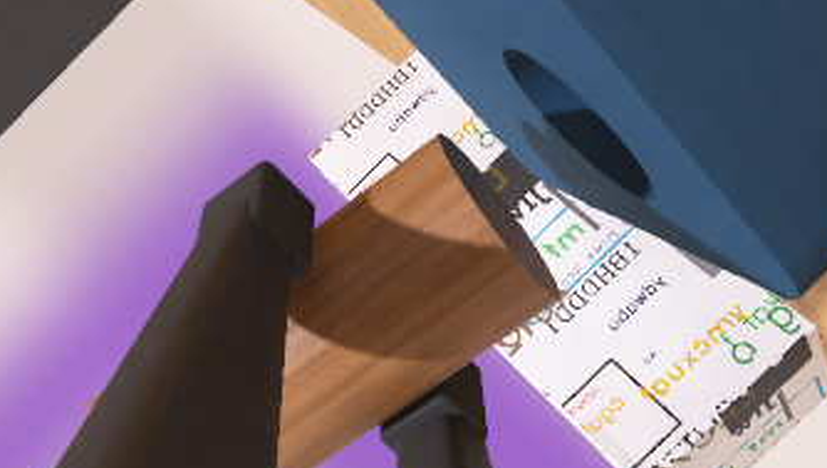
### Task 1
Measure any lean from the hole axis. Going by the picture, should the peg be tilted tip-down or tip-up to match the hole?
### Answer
tip-up

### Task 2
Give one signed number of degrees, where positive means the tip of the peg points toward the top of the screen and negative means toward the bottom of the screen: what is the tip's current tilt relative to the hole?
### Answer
-8

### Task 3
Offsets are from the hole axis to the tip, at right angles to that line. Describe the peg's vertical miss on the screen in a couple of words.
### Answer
Too far down

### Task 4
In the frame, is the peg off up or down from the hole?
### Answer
down

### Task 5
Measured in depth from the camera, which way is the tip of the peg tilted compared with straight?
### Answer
Toward the camera

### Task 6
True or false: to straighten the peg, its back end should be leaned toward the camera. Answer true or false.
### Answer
true

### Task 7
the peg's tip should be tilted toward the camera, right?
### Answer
no
